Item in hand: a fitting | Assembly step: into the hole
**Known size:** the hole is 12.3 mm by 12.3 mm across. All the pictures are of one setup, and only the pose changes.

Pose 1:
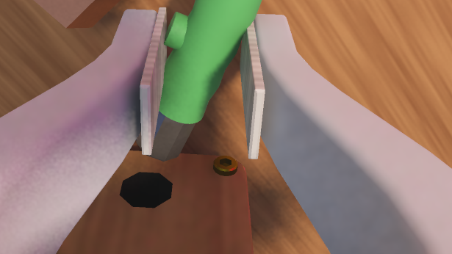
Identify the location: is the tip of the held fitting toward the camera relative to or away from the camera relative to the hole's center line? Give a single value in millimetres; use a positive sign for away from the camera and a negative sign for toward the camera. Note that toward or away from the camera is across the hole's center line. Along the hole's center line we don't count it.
4

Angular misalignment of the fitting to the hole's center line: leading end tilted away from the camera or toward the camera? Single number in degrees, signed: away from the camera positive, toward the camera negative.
3

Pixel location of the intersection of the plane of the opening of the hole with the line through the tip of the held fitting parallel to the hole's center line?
(156, 178)

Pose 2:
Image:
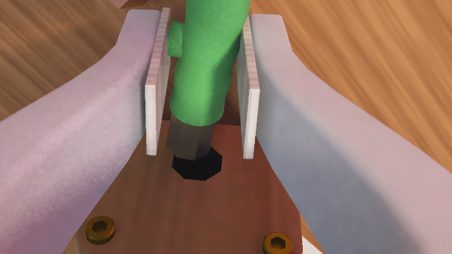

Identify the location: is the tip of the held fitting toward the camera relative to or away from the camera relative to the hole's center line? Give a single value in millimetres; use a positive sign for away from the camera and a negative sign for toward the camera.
1

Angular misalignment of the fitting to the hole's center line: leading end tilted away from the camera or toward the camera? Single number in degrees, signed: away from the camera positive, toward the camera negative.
2

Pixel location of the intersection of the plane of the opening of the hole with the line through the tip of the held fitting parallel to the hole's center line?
(188, 157)

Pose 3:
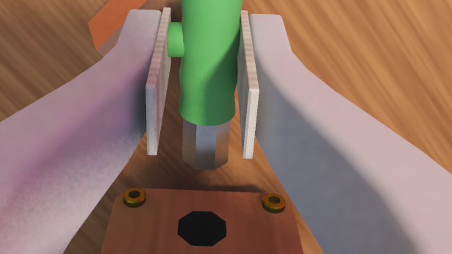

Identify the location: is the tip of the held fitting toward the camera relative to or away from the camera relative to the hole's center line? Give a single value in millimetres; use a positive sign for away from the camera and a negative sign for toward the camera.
0

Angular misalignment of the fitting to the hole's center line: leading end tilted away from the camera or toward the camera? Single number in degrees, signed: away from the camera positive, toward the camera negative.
0

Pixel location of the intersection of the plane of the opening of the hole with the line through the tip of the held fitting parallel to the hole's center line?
(202, 226)
